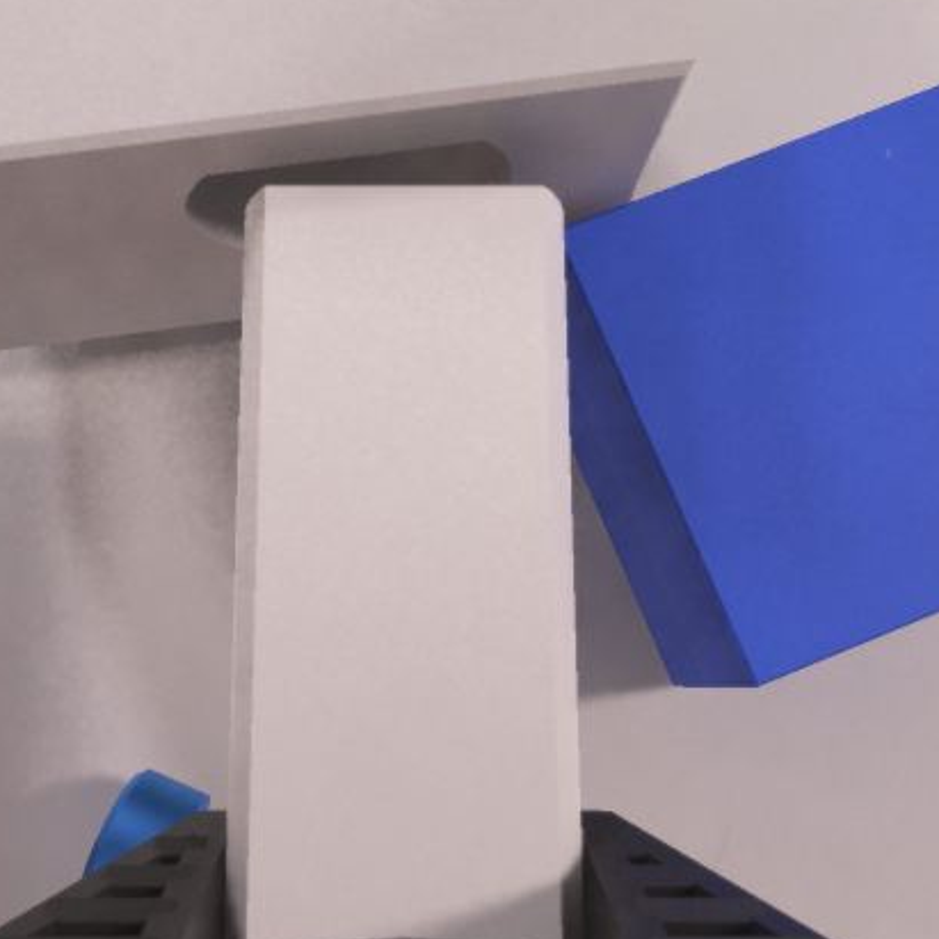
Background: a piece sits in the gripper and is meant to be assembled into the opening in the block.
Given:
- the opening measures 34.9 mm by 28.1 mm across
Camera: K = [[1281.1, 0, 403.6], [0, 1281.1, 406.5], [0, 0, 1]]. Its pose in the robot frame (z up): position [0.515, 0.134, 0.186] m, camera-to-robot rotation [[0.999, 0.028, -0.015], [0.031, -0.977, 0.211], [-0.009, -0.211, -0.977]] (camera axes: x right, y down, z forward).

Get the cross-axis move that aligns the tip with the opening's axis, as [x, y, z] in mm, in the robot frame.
[-5.1, -0.8, -6.0]
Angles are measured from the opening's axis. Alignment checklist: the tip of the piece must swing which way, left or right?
left
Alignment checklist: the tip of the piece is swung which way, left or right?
right
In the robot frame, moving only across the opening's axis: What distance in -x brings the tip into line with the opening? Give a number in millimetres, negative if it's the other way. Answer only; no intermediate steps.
5.1
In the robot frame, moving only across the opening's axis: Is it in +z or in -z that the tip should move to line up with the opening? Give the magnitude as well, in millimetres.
-z, 6.0 mm
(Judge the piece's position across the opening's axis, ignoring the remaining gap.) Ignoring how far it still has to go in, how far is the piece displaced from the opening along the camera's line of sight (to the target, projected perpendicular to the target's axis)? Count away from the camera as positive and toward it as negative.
-5.9 mm
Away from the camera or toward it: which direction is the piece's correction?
Away from the camera.
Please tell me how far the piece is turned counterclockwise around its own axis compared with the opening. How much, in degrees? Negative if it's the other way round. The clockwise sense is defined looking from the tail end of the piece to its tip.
-1
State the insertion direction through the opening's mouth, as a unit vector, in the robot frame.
[-0.16, 0.99, 0.00]
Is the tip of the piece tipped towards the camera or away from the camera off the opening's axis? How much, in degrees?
Away, 1 degree
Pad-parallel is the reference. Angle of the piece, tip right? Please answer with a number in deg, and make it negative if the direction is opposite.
0
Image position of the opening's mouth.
(350, 197)
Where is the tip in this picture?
(404, 220)
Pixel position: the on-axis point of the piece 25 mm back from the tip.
(404, 464)
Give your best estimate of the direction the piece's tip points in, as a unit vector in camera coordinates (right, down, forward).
[0.00, -0.98, 0.22]
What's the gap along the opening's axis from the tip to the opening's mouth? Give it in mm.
5.6 mm
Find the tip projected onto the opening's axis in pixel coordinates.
(356, 247)
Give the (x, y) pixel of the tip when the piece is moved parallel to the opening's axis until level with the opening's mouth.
(397, 169)
